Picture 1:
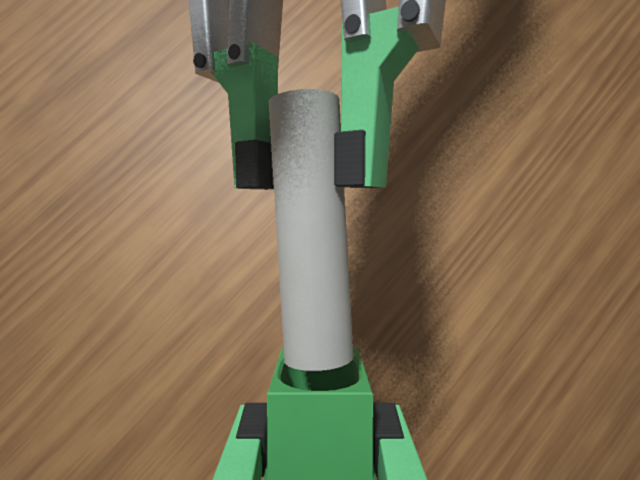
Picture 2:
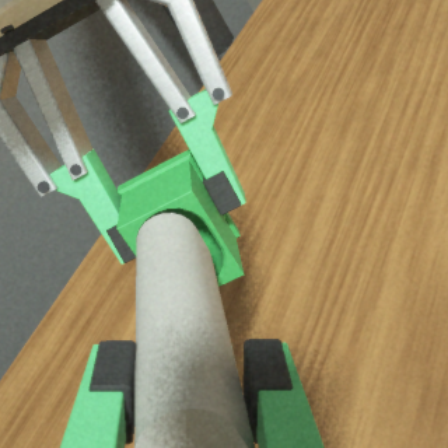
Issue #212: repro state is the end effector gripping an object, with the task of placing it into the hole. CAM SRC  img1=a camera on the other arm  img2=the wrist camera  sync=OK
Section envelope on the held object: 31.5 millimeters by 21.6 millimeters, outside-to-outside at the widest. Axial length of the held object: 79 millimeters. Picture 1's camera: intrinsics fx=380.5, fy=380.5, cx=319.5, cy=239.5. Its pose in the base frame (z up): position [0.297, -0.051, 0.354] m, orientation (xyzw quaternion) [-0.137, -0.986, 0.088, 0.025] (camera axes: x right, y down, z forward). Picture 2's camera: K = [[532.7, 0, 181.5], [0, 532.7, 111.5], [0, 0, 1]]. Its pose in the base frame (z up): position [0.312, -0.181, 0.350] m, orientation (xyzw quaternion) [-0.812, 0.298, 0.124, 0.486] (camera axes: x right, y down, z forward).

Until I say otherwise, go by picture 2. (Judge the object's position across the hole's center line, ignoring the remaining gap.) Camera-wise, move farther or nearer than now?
Farther

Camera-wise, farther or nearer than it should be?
Nearer

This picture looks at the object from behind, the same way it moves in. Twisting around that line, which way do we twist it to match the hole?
Counterclockwise.

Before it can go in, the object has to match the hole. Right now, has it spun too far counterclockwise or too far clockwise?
clockwise

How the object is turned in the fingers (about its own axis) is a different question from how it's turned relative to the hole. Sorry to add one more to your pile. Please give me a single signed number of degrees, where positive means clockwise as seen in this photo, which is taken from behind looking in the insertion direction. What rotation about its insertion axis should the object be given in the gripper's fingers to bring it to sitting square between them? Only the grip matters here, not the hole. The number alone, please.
26

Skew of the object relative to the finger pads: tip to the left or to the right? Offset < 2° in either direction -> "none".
left

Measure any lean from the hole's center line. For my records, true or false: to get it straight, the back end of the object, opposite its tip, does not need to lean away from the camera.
False

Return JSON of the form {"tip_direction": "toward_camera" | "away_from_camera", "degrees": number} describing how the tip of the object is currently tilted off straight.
{"tip_direction": "away_from_camera", "degrees": 2}

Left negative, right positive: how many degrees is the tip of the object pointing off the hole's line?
-3°

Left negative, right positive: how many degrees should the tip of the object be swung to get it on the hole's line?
3°
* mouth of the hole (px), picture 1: [319, 367]
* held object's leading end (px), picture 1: [319, 352]
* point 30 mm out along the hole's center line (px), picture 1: [319, 279]
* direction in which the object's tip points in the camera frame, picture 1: [0.06, 1.00, 0.04]
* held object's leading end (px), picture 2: [174, 252]
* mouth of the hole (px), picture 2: [181, 252]
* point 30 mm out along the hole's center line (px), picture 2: [184, 309]
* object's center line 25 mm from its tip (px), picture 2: [179, 298]
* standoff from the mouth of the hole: 7 mm
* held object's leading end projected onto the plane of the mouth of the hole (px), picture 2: [174, 240]
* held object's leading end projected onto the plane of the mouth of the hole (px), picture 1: [319, 373]
